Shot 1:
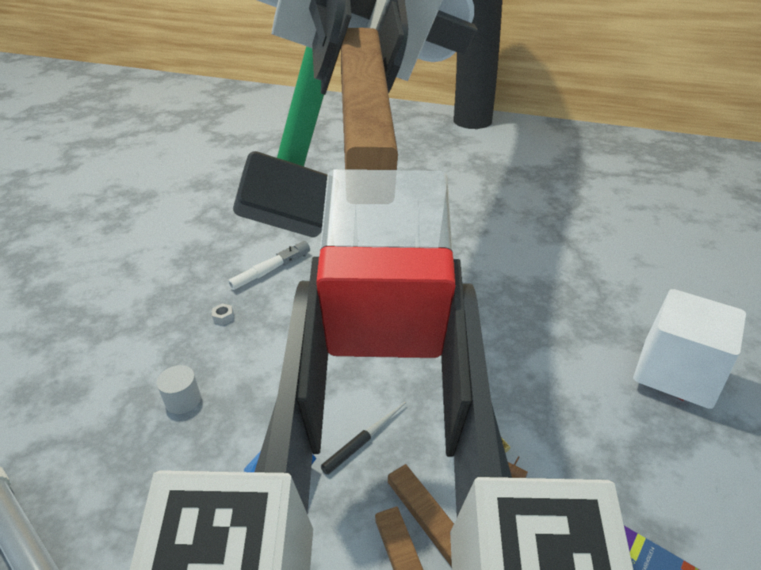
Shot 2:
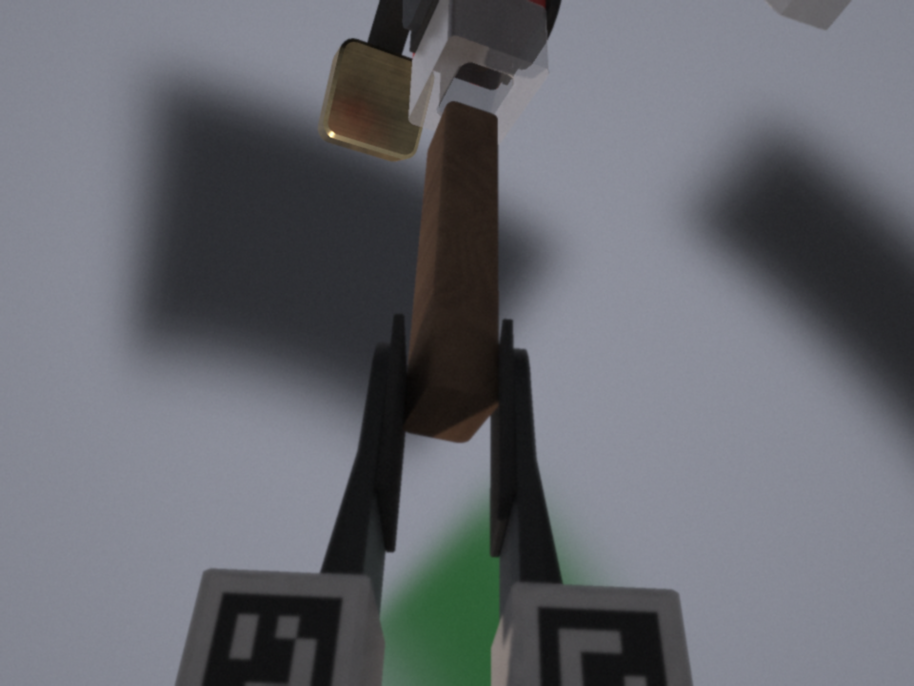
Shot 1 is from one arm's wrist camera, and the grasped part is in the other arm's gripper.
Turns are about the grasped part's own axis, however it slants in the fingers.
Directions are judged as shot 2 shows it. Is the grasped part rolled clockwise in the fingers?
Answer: Yes

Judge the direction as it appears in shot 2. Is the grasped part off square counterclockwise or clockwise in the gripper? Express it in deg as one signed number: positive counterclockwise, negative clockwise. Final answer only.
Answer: -18

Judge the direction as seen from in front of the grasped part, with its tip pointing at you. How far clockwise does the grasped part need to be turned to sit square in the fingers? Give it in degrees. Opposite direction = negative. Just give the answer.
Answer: 18

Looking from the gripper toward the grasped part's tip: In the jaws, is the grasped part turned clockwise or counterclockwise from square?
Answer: Clockwise
